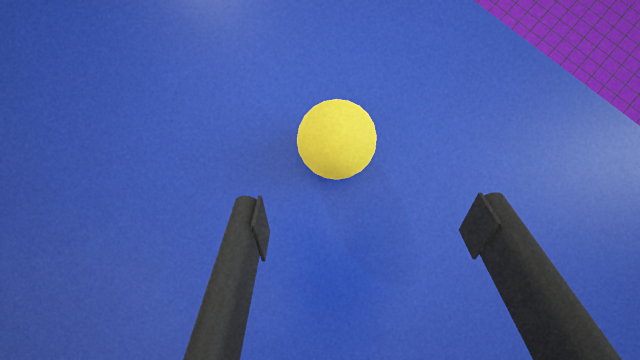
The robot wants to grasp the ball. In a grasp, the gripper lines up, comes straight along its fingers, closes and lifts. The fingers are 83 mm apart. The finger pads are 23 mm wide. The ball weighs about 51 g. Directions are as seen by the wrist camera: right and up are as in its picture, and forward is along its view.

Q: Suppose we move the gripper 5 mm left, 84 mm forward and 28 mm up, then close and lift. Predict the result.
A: It's held firmly, and lifts cleanly.

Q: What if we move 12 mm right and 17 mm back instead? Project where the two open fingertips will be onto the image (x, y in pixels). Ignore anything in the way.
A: (289, 220) and (526, 217)

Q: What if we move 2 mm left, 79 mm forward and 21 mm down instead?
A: (286, 229) and (402, 227)

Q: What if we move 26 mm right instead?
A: (329, 214) and (529, 212)

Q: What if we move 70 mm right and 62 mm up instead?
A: (434, 66) and (636, 62)
